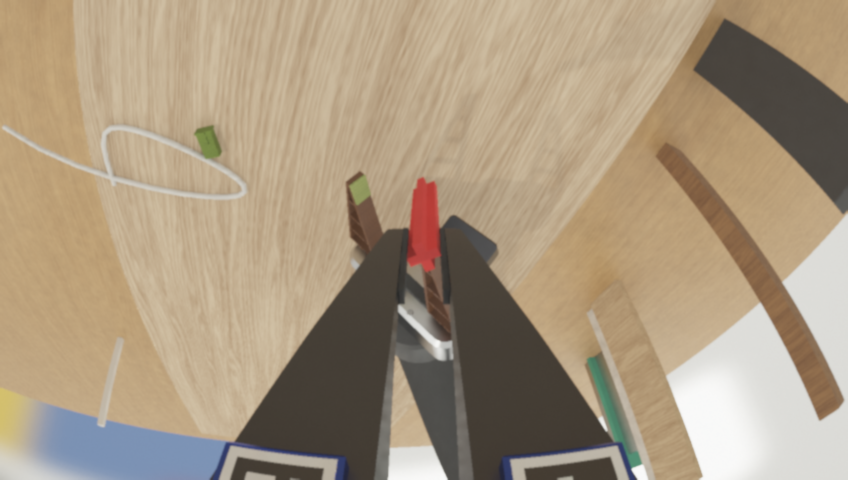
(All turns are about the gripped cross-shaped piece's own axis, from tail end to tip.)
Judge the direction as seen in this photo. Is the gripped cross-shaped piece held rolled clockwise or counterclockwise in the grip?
counterclockwise
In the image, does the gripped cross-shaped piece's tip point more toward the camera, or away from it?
away
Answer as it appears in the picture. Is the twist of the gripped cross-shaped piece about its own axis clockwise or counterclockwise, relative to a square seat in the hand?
counterclockwise
